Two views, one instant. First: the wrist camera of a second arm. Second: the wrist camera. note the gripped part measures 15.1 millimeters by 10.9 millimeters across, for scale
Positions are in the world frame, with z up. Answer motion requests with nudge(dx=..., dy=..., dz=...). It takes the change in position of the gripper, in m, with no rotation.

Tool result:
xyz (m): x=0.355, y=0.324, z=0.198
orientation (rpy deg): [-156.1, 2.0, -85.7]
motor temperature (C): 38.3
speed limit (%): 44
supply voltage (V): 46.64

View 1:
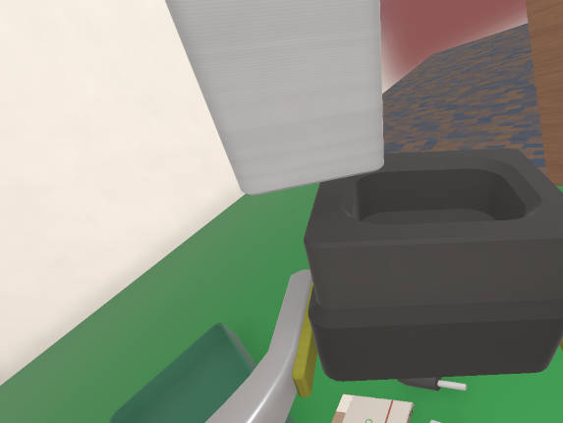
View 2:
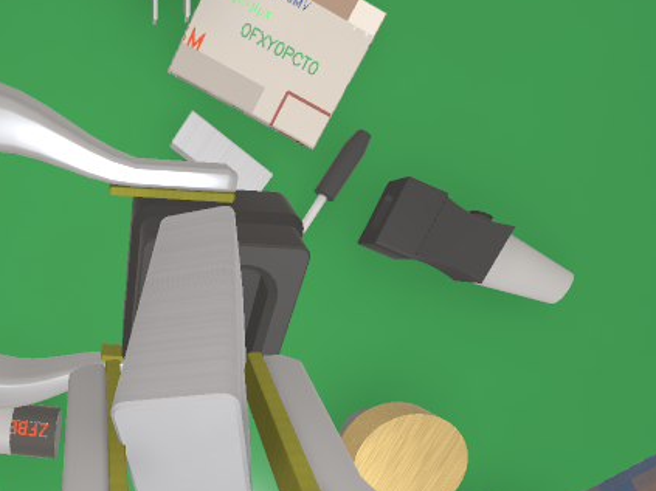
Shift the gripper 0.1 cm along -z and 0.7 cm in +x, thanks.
nudge(dx=0.007, dy=0.000, dz=-0.001)

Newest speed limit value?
44%
